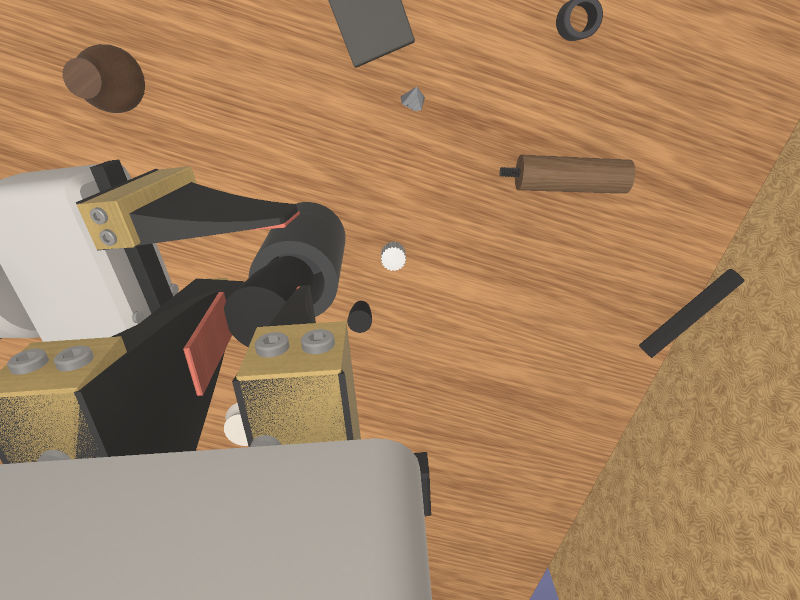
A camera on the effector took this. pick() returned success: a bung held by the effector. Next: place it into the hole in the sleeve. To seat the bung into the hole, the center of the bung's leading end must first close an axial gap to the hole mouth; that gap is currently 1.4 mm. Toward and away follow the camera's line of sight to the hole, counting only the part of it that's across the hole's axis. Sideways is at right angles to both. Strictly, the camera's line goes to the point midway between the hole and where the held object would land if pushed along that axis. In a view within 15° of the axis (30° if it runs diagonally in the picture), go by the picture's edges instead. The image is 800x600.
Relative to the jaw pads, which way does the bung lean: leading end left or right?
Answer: Right
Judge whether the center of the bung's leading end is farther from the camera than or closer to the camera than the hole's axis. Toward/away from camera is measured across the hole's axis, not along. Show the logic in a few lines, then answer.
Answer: Leading end at [291, 277], hole at [293, 282]
Gap along the axis ≈ 1.4 mm
Pushed straight in, it lands at [292, 275]
Its miss has a component of 5.9 px closer to the camera
Scale that way ≈ 2.61 px/mm
Offset = 5.9 / 2.61 = 2.3 mm
So: Closer
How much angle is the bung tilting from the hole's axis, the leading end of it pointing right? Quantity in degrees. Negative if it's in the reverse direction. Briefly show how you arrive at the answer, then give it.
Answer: Leading end at [291, 277]
20 mm back along its center line: [271, 304]
If it were straight, that would be at [281, 304]
The difference has a component of 9.9 px left
At about 3.35 px/mm, that's 9.9 / 3.35 = 3.0 mm
Its back end leans asin(3.0 / 20) = 9° that way, so its leading end points right
So: 9
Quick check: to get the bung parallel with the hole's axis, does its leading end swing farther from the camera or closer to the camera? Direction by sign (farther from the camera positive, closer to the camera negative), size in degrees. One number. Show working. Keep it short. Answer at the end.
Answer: Leading end at [291, 277]
20 mm back along its center line: [271, 304]
If it were straight, that would be at [281, 304]
The difference has a component of 3.9 px farther from the camera
At about 2.85 px/mm, that's 3.9 / 2.85 = 1.4 mm
Its back end leans asin(1.4 / 20) = 4° that way, so its leading end points closer to the camera
So: 4
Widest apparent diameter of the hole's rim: 63 px
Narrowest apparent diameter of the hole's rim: 55 px
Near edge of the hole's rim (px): [303, 255]
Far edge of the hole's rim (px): [284, 307]
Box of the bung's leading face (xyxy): [269, 255, 314, 298]
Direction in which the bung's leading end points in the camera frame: [0.13, -0.46, 0.88]
